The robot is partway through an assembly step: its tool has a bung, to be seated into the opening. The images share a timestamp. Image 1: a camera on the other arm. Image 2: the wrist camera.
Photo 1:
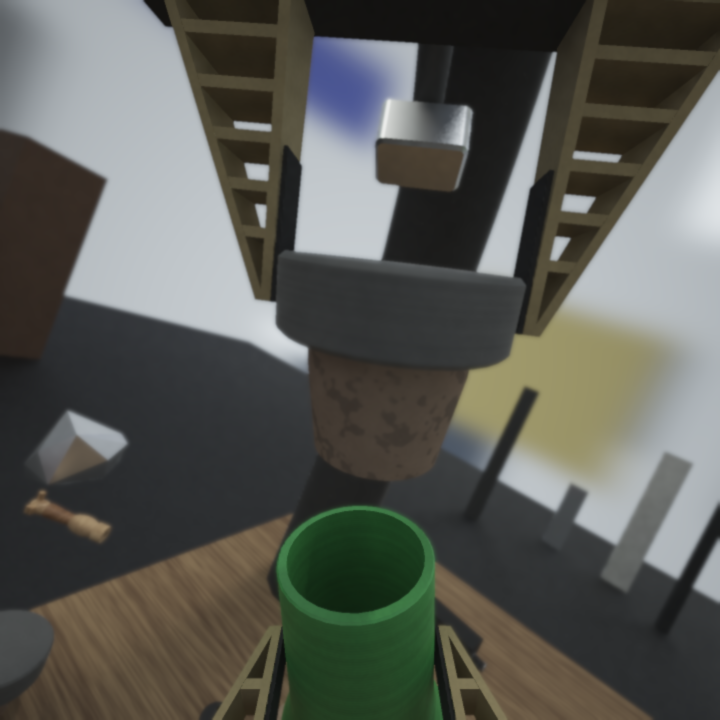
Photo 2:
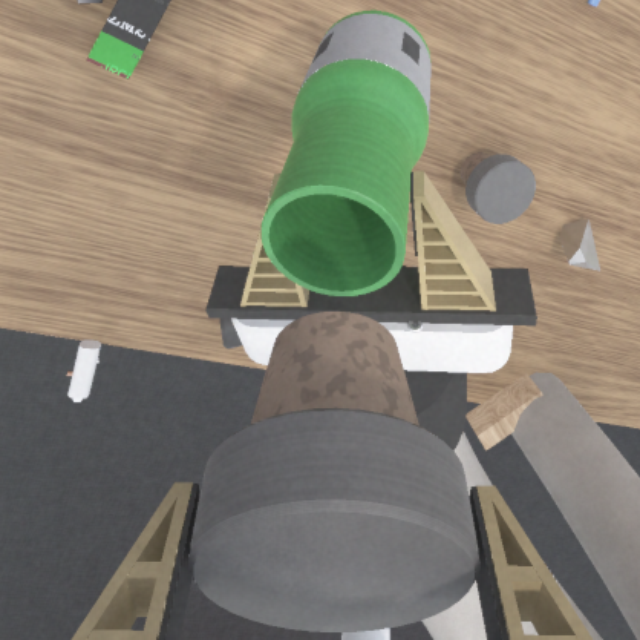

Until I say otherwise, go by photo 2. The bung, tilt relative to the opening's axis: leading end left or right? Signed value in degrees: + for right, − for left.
-9.0
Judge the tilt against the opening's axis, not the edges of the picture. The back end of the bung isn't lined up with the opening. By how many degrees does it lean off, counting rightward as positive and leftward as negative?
+9.0°
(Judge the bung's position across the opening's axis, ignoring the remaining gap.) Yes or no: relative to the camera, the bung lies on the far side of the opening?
Yes
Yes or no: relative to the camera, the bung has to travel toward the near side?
Yes
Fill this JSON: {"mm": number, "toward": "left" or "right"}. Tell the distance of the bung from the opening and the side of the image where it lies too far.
{"mm": 5.8, "toward": "right"}
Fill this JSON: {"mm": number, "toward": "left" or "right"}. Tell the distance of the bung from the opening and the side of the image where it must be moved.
{"mm": 5.8, "toward": "left"}
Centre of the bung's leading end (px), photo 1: (375, 444)
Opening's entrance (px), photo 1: (355, 552)
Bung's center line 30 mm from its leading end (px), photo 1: (394, 305)
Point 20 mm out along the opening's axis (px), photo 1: (352, 476)
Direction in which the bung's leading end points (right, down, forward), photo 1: [-0.11, 0.96, 0.27]
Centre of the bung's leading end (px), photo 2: (335, 352)
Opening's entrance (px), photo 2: (331, 245)
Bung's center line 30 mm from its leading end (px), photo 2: (334, 519)
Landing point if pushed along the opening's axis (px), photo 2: (353, 252)
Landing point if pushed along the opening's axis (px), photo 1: (378, 558)
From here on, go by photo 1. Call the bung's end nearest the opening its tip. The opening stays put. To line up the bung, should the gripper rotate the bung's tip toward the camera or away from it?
Rotate the tip 2.8° toward the camera.
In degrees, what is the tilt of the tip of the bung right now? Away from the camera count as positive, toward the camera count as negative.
+2.8°
